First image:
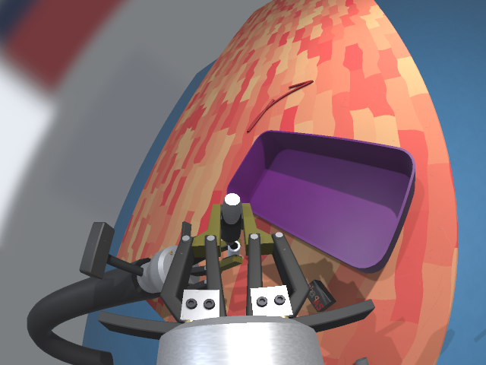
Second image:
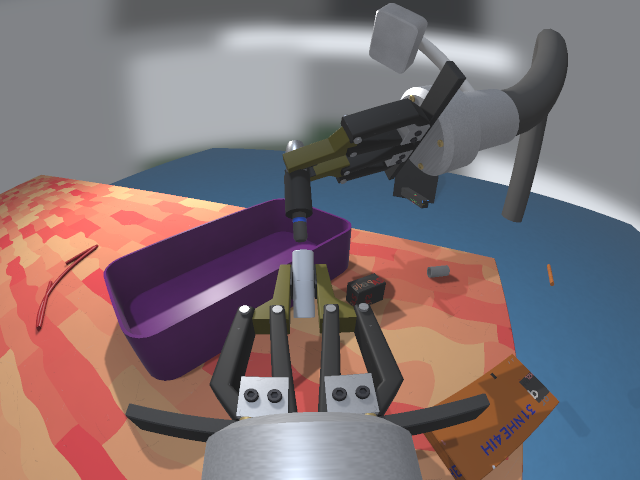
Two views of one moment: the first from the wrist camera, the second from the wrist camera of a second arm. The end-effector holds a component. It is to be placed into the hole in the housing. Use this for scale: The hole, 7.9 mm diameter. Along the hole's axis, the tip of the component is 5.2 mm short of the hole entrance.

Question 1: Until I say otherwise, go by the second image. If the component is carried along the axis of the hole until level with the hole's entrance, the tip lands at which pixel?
(300, 250)

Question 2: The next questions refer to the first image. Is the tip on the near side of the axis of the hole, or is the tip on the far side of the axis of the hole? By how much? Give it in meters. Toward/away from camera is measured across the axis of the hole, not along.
0.0008 m to the far side

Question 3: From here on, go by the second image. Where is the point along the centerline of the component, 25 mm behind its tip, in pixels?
(298, 199)

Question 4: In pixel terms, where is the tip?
(300, 240)

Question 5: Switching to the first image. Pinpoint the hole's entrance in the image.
(233, 245)

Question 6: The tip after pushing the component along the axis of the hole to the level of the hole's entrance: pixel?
(229, 244)

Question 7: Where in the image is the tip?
(229, 242)

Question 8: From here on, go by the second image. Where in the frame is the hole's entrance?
(302, 251)

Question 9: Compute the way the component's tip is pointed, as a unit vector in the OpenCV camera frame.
[0.08, 0.96, -0.26]

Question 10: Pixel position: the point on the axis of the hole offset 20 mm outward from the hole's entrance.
(302, 217)

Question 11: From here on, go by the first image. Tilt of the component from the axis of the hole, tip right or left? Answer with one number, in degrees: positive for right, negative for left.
-2

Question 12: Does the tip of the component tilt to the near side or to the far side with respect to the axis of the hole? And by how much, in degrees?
3° to the near side

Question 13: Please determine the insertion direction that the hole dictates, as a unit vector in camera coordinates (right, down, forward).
[-0.05, 0.64, 0.76]

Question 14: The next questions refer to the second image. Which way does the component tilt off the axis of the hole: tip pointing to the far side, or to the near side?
Near side

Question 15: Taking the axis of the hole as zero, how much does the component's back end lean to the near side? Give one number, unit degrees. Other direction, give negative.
-2
